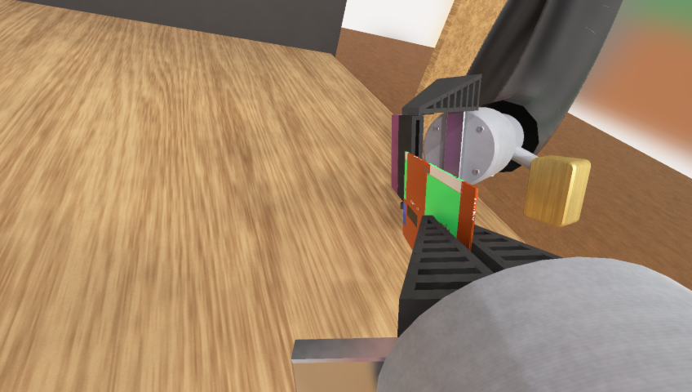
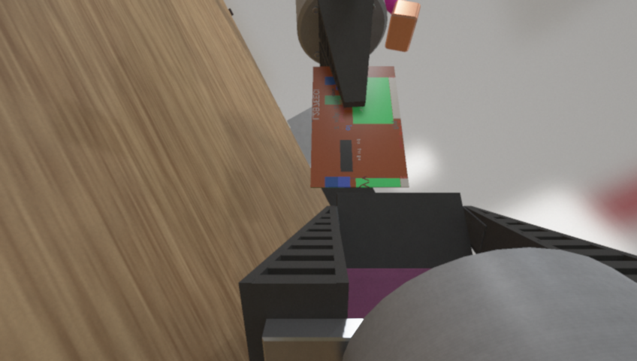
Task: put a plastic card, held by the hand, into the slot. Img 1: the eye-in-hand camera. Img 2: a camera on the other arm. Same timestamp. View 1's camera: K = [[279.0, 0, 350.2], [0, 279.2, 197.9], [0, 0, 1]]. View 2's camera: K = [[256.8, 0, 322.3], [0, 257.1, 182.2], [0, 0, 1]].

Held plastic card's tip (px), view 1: x=404, y=194
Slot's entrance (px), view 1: x=416, y=164
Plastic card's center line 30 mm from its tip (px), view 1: x=418, y=210
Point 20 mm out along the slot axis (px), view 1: x=426, y=171
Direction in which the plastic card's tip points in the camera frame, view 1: [-0.07, -0.29, 0.95]
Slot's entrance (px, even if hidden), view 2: x=396, y=194
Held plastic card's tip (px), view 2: x=359, y=187
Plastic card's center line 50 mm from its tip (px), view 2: x=355, y=111
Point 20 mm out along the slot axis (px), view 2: x=392, y=159
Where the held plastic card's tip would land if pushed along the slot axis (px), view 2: x=360, y=200
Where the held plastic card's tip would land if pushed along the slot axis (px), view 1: x=401, y=191
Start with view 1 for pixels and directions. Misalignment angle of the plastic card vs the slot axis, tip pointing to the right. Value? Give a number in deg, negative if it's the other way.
0
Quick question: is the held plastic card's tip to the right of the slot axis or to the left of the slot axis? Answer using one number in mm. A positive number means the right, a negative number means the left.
-8.5
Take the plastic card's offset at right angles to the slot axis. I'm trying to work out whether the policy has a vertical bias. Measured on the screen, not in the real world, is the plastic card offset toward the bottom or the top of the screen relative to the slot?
Bottom
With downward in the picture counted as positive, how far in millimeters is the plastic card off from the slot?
+17.4 mm
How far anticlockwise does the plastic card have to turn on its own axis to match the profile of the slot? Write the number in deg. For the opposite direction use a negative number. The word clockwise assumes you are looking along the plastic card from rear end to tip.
1
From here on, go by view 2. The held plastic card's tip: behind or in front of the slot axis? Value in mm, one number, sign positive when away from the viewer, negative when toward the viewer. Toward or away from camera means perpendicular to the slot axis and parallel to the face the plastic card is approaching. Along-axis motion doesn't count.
5.2
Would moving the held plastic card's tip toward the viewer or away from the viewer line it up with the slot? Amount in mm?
Toward, 5.2 mm
